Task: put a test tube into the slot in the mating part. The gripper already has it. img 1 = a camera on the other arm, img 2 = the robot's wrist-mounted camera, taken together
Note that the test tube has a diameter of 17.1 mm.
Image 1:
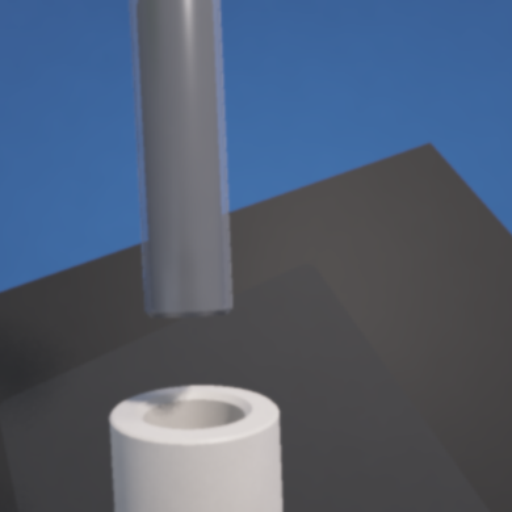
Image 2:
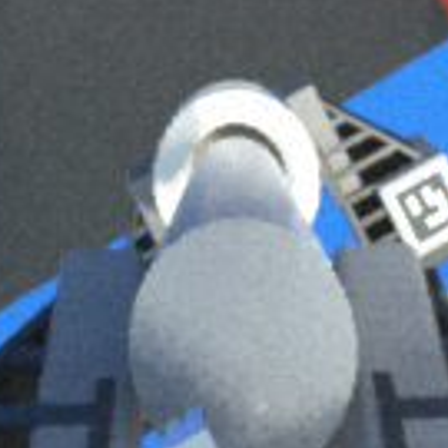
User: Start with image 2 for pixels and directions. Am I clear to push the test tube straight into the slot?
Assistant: Yes. It's lined up and straight, so push it straight in.
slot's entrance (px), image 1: (193, 407)
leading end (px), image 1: (188, 314)
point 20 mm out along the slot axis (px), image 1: (188, 307)
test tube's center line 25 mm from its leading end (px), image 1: (182, 185)
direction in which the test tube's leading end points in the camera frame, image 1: [0.05, 1.00, 0.04]
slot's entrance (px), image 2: (236, 178)
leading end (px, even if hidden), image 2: (236, 188)
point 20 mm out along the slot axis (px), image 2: (236, 189)
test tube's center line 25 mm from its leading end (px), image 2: (237, 207)
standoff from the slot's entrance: 19 mm
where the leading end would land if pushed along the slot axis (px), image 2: (236, 178)
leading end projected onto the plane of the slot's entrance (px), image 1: (193, 407)
